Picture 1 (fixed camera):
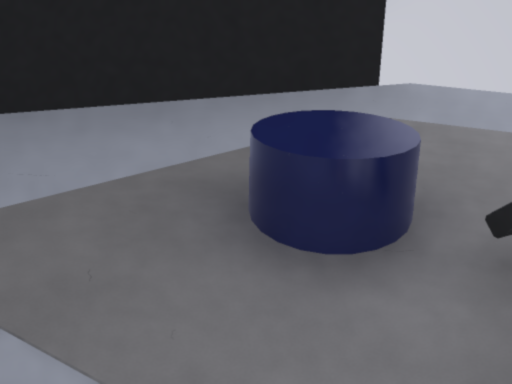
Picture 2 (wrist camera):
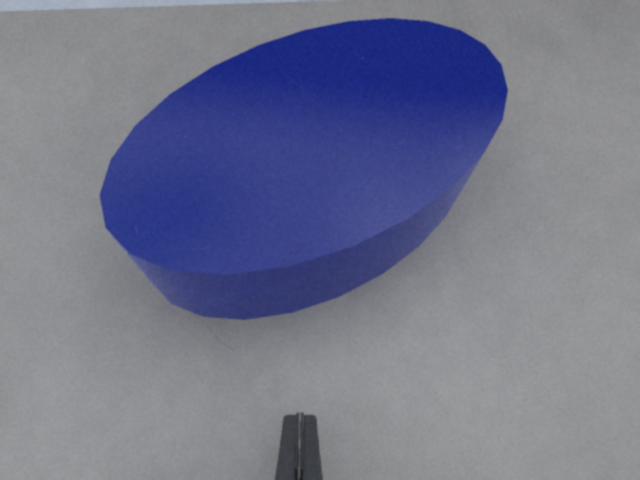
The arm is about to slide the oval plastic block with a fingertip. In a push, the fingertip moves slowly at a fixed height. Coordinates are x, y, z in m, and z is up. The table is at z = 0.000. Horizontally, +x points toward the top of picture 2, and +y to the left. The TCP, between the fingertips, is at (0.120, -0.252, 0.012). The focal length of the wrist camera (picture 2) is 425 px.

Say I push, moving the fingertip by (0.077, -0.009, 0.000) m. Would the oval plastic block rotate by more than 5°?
No.

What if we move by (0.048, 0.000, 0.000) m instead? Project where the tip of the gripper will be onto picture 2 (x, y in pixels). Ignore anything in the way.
(302, 275)

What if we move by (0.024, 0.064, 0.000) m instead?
(104, 341)

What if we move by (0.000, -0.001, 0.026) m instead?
(304, 416)
